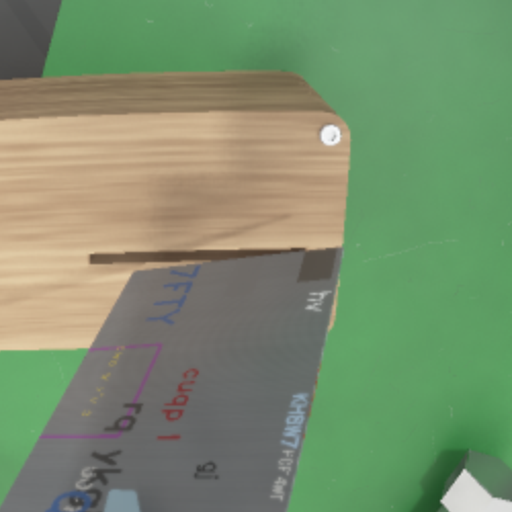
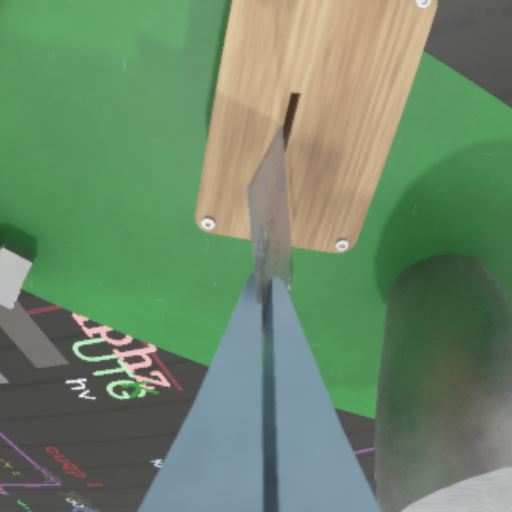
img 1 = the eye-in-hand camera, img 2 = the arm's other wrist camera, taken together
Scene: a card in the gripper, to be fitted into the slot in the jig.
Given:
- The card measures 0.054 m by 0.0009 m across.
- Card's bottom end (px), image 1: (233, 260)
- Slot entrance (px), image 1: (198, 256)
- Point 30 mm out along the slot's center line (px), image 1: (207, 314)
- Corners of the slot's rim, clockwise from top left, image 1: (88, 254), (306, 248), (305, 259), (89, 265)
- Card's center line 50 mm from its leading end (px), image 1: (175, 403)
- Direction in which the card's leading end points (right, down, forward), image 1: [0.31, -0.62, 0.72]
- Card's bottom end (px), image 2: (286, 201)
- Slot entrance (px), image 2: (278, 162)
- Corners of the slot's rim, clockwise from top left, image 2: (291, 92), (300, 94), (267, 223), (259, 222)
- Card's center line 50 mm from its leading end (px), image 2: (275, 251)
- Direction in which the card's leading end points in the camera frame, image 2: [0.08, -0.18, 0.98]
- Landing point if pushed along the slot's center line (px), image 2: (286, 182)
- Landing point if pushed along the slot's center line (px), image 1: (228, 239)
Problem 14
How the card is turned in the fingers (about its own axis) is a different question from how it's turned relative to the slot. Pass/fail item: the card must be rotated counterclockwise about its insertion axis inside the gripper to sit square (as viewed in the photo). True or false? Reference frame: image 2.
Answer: False
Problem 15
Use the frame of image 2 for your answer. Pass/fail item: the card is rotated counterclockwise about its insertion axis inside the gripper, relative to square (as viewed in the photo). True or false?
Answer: True
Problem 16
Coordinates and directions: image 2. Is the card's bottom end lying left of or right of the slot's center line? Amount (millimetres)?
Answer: Right, 2.7 mm
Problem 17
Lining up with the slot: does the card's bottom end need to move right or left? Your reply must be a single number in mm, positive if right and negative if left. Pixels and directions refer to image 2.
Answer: -2.7
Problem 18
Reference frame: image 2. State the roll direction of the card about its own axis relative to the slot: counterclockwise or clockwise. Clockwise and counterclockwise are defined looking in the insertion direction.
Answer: Counterclockwise
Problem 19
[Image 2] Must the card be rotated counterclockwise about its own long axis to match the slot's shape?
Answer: No
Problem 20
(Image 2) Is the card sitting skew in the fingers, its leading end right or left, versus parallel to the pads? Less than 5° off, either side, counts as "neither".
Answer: Right
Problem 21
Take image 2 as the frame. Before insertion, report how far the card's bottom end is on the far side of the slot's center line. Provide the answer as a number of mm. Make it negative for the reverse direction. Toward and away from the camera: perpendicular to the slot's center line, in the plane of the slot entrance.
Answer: 8.5
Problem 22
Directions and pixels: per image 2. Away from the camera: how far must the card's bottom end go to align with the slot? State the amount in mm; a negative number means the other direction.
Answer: -8.5
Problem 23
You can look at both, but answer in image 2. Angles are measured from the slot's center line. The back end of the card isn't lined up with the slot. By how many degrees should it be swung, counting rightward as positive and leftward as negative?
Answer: +4°
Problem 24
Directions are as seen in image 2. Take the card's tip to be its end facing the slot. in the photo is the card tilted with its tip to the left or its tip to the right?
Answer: right
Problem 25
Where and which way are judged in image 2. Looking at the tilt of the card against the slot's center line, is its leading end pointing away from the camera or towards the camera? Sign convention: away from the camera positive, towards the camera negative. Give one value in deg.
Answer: 20
